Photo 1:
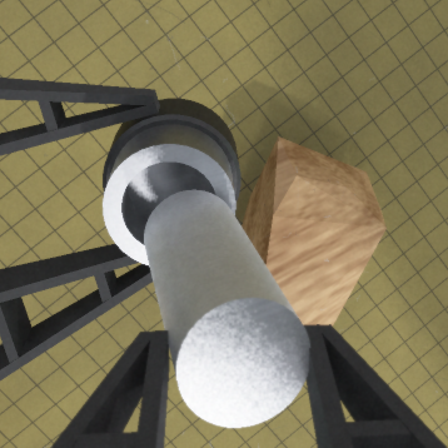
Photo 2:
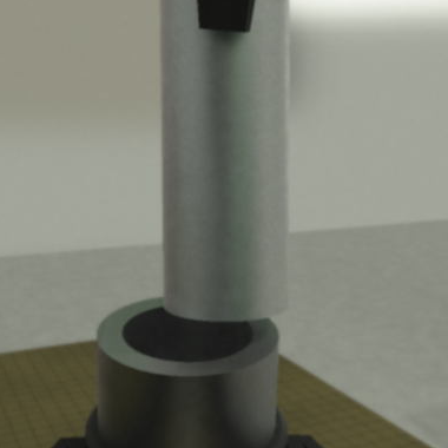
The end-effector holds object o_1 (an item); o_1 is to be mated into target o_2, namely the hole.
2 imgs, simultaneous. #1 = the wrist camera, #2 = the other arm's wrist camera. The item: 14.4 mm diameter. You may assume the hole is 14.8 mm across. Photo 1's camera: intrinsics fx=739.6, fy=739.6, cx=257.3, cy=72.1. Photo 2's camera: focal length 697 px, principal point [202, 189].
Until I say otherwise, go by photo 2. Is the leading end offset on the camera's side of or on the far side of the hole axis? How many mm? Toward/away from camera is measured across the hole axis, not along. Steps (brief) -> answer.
Photo 2: leading end at [226, 305], hole at [187, 330]
Photo 1: leading end at [191, 235], hole at [169, 207]
Let g be the gap along the axis, d the offset away from photo 2's camera, and s the offset to the right in photo 2
s ≈ 4.3 mm
In photo 2 it looks 2.9 mm out along the axis: 0.9 g + 0.43 d - 0.01 s = 2.9
In photo 1 it looks 3.7 mm across the axis (right is positive): 0.96 d + 0.29 s = 3.7
Solving: g = 2.0 mm, d = 2.6 mm
Final answer: far side, 2.6 mm
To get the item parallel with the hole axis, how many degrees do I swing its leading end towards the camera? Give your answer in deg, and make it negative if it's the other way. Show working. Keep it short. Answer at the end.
If it were straight, the item would be seen about 67° from end-on
It's seen about 76° from end-on
Its tail end leans 76 - 67 = 9° away from the camera, so its leading end points towards the camera
Final answer: -9
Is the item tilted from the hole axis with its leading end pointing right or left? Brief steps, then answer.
Leading end at [226, 305]
20 mm back along its center line: [225, 131]
If it were straight, that would be at [230, 133]
The difference has a component of 4.8 px left
At about 9.03 px/mm, that's 4.8 / 9.03 = 0.5 mm
Its tail end leans asin(0.5 / 20) = 1° that way, so its leading end points right
Final answer: right
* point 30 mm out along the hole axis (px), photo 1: [160, 306]
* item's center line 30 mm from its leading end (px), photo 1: [230, 328]
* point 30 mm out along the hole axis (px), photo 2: [191, 60]
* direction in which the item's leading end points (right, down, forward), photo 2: [0.01, 1.00, 0.08]
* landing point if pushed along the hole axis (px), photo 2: [225, 322]
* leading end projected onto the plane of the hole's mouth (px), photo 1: [191, 229]
